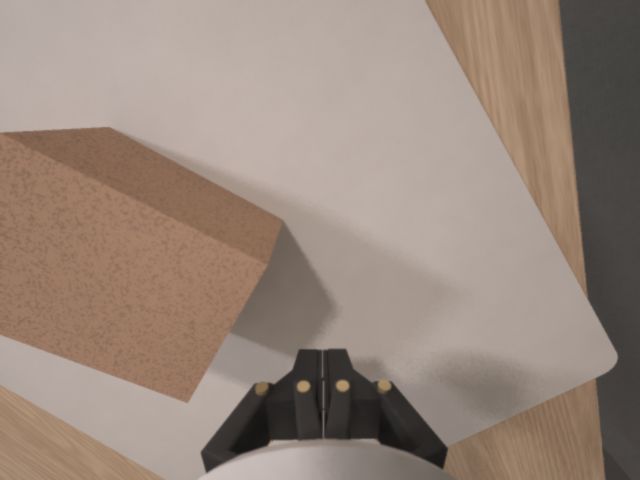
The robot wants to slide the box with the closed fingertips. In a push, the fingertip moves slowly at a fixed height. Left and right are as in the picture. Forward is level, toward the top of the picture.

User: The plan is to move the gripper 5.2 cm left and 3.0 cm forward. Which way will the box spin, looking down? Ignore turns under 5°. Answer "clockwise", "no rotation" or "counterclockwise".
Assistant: no rotation

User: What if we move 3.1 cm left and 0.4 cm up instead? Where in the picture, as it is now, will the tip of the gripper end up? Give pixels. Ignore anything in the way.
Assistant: (251, 375)

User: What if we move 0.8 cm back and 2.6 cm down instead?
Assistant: (322, 340)
